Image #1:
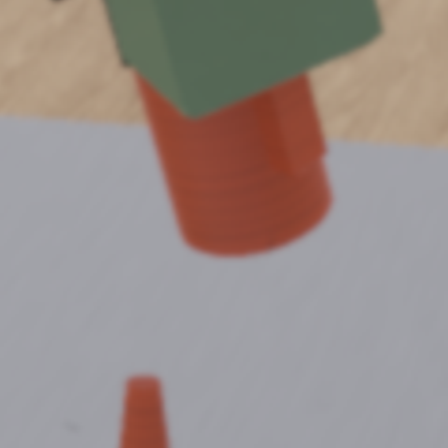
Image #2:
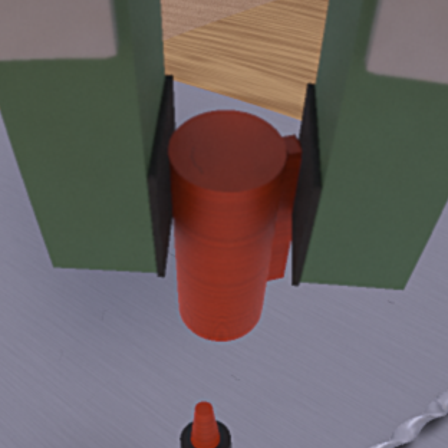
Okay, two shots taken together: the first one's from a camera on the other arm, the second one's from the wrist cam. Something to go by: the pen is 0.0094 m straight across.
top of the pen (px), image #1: [143, 381]
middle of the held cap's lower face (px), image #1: [256, 215]
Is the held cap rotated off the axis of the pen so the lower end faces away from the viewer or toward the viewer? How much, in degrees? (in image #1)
away, 9 degrees
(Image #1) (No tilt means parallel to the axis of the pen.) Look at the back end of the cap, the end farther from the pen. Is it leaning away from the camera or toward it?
Toward it
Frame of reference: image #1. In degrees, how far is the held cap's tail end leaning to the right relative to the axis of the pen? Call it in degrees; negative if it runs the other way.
-13
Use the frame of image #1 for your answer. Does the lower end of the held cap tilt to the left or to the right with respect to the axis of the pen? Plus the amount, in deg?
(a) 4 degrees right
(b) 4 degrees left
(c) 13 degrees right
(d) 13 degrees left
c
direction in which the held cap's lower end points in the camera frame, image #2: [0.01, 0.48, 0.88]
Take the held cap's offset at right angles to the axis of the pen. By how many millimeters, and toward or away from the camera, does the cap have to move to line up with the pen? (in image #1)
1.2 mm toward the camera.
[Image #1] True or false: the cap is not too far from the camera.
False
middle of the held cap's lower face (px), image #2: [220, 305]
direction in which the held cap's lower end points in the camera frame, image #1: [0.28, 0.85, 0.45]
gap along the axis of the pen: 13.6 mm
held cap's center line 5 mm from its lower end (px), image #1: [241, 161]
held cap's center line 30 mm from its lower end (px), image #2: [227, 163]
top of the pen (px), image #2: [203, 408]
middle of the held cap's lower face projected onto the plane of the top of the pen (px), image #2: [221, 366]
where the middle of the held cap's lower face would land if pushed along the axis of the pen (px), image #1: [256, 375]
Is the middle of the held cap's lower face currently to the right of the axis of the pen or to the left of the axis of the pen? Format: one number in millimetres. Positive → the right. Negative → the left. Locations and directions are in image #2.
3.1
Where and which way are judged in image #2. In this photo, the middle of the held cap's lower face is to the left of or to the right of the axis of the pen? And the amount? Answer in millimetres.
right, 3.1 mm
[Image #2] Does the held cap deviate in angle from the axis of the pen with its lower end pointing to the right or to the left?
left
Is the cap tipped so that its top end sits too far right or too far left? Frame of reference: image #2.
right
